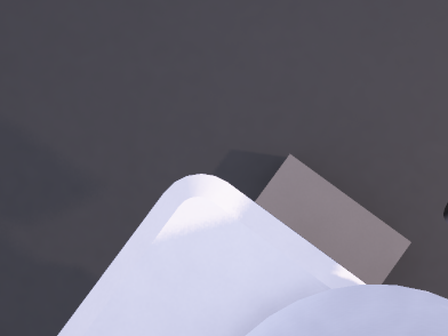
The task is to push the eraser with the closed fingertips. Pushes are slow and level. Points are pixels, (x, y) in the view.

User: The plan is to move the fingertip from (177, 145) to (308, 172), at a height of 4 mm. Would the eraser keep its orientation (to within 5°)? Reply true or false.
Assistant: false

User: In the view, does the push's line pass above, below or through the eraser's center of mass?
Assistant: Above it

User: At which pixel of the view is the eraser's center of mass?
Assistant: (331, 221)
